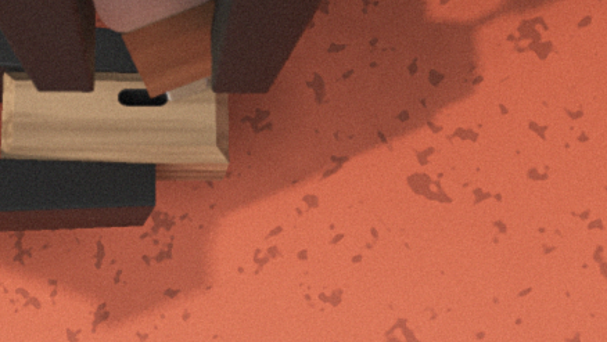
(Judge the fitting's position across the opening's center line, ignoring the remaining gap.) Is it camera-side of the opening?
No.
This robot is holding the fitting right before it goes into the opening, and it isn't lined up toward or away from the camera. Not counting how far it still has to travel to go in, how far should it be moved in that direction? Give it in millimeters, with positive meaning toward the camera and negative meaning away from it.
+1.3 mm
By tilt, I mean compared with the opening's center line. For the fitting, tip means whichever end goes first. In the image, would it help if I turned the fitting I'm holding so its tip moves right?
No
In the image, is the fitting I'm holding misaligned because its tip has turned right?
Yes
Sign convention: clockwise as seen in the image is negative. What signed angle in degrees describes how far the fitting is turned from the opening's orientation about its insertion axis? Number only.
19
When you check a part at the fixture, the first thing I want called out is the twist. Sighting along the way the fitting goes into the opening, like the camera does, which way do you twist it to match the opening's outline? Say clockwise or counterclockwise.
clockwise
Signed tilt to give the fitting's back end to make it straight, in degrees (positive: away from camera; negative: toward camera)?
+3°
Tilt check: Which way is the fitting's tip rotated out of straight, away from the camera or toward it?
The tip is rotated 3° away from the camera.
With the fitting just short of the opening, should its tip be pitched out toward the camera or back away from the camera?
Out toward the camera
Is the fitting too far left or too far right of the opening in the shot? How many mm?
Right, 7.6 mm
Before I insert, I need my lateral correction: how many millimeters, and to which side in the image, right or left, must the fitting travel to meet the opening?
7.6 mm, left
